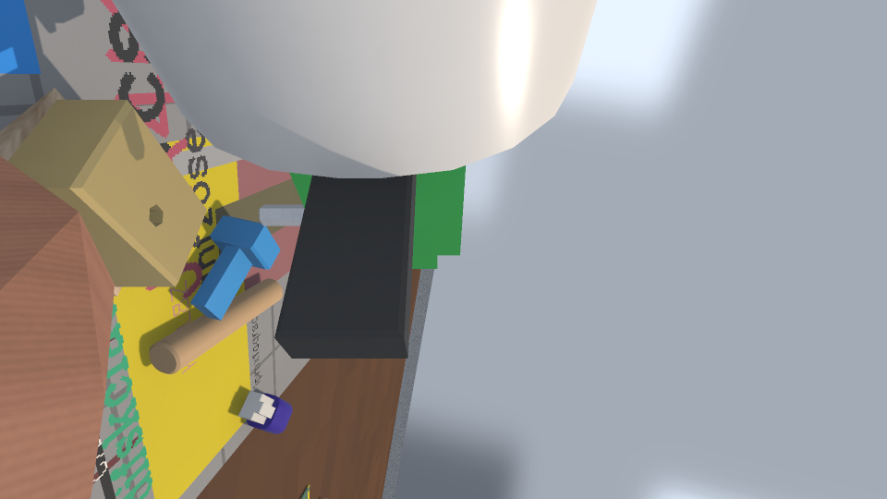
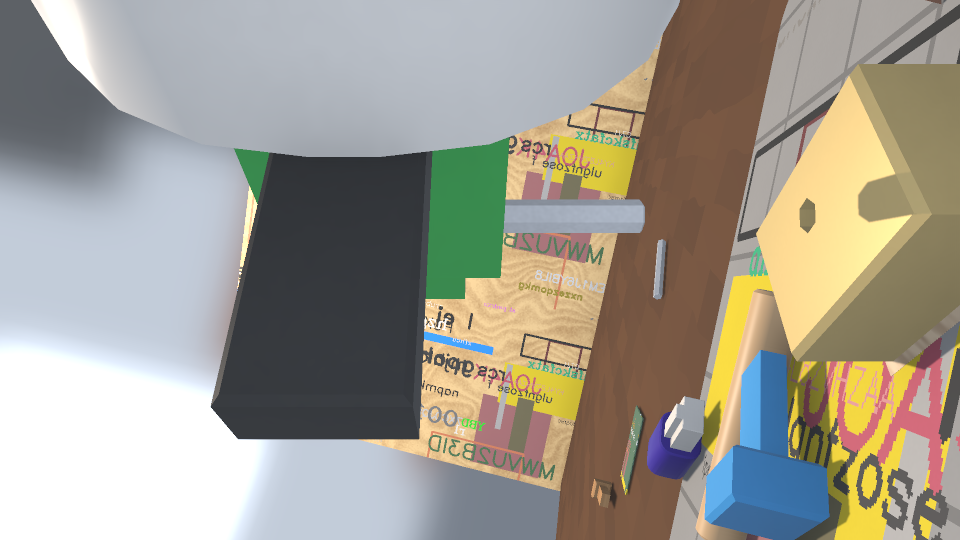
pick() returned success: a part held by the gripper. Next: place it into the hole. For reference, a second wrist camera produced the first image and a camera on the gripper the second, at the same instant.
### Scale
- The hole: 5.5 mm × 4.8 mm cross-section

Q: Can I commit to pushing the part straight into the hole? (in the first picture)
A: Yes. It's lined up and straight, so push it straight in.

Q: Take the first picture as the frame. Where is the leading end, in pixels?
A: (262, 215)

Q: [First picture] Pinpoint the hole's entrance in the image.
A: (156, 215)

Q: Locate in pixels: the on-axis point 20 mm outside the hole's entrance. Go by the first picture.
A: (239, 215)

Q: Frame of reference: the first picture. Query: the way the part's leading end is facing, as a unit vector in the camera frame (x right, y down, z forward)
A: [-1.00, 0.00, 0.00]

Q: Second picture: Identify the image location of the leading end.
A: (641, 216)

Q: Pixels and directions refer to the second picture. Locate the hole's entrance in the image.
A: (807, 215)

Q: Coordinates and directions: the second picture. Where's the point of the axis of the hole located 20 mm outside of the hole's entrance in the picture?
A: (677, 215)

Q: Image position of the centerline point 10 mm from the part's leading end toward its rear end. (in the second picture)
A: (576, 216)

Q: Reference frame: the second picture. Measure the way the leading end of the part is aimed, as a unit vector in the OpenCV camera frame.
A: [1.00, 0.00, 0.00]

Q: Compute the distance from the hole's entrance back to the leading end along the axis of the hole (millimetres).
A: 25.6

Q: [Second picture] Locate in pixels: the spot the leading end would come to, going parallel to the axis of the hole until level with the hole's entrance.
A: (807, 216)

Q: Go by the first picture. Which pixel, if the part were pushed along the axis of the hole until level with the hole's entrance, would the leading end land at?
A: (156, 215)
